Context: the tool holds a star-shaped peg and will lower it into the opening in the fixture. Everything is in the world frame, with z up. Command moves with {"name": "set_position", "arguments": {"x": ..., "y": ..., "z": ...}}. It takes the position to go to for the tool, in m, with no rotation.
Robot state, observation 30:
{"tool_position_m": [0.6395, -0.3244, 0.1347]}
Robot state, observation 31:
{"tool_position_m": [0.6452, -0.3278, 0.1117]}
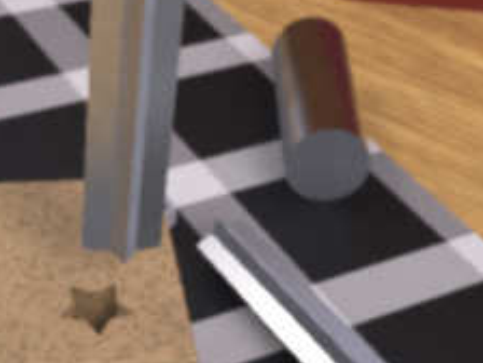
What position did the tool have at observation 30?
[0.6395, -0.3244, 0.1347]
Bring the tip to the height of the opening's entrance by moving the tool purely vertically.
{"name": "set_position", "arguments": {"x": 0.6452, "y": -0.3278, "z": 0.0999}}
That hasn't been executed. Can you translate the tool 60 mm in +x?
{"name": "set_position", "arguments": {"x": 0.7052, "y": -0.3278, "z": 0.1117}}
